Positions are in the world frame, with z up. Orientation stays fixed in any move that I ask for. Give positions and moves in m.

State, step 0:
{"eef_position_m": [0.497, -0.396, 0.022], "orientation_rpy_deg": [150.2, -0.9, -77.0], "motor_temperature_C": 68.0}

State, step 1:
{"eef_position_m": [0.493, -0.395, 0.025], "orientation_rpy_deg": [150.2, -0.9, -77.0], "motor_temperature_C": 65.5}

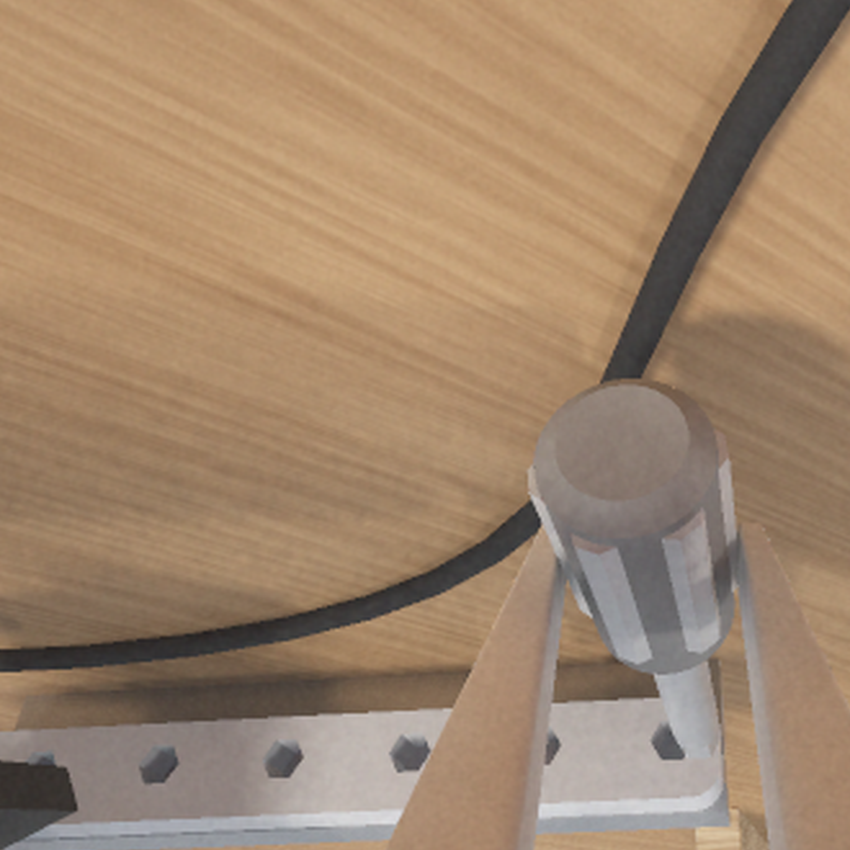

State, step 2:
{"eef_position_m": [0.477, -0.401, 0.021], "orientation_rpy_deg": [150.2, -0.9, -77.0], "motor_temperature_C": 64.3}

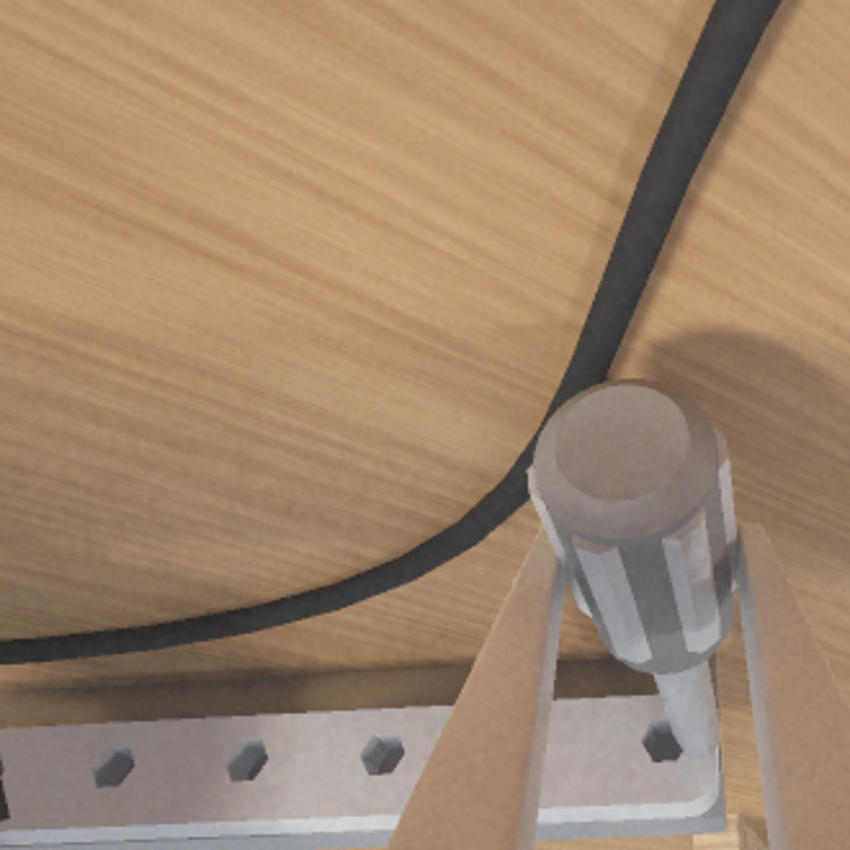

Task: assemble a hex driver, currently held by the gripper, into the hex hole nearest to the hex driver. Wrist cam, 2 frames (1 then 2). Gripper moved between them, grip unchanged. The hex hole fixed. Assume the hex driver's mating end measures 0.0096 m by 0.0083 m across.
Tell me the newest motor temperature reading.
64.3 C

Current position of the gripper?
[0.477, -0.401, 0.021]

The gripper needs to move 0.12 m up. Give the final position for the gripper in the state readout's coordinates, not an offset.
[0.477, -0.401, 0.141]
